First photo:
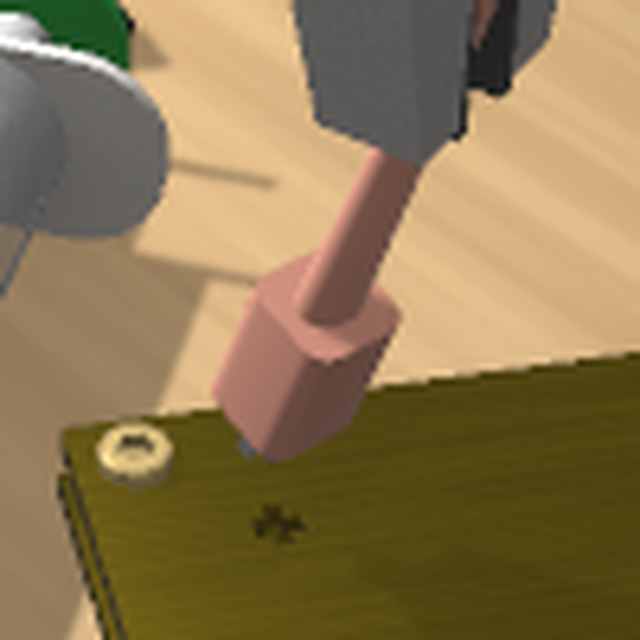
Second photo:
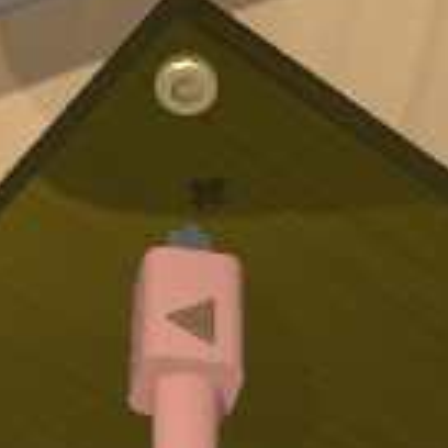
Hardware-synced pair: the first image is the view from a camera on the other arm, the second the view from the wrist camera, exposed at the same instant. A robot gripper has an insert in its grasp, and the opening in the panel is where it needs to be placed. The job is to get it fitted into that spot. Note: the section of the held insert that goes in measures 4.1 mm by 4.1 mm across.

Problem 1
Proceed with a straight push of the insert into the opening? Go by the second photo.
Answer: No. Tilt the insert's tail end 14° towards the camera, pivoting on its tip. Turn it 26° clockwise, as seen from its tail end. Shift the insert 1.9 mm right and 1.5 mm away from the camera. Then push it straight in.
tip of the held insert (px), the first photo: (261, 444)
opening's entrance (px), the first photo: (279, 525)
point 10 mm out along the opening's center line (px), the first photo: (290, 441)
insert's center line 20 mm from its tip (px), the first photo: (333, 291)
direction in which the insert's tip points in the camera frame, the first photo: [-0.20, 0.58, 0.79]
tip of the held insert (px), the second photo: (188, 236)
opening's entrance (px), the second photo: (207, 193)
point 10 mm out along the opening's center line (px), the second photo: (207, 248)
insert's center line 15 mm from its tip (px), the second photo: (186, 356)
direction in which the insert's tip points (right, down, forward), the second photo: [-0.05, -0.66, 0.75]
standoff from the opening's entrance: 10.1 mm
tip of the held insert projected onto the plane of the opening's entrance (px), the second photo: (189, 181)
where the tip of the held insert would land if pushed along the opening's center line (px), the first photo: (251, 528)
